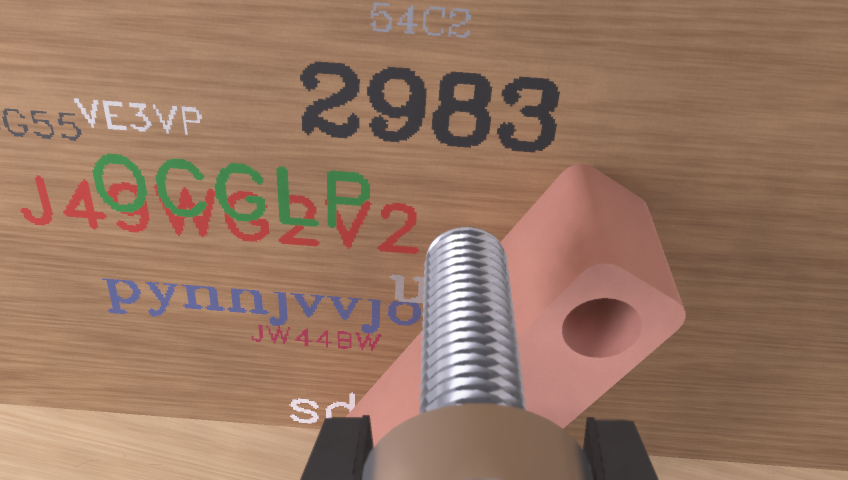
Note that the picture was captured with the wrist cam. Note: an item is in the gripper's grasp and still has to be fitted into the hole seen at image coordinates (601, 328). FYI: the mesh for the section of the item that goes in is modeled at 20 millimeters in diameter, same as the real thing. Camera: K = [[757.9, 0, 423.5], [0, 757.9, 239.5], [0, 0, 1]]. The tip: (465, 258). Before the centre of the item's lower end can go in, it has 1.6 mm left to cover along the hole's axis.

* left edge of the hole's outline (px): (561, 332)

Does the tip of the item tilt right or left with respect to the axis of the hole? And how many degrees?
left, 2°

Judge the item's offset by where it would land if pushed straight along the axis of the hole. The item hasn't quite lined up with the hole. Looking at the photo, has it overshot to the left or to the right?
It has overshot to the left.

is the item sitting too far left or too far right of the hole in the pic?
too far left
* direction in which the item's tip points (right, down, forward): [0.02, -0.54, 0.84]

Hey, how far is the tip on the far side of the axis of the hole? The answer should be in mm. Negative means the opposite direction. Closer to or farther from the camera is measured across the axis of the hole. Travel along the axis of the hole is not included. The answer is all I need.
-27.7

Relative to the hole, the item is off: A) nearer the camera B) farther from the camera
A

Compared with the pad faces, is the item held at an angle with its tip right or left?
left
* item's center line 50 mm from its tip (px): (472, 409)
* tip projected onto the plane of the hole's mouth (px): (465, 255)

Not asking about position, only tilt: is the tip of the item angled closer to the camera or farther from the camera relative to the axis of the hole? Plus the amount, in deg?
farther, 2°

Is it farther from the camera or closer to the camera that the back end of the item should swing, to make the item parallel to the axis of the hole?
farther
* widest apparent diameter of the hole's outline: 80 px
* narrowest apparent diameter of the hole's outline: 59 px
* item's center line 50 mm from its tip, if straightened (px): (463, 416)
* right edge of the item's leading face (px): (503, 254)
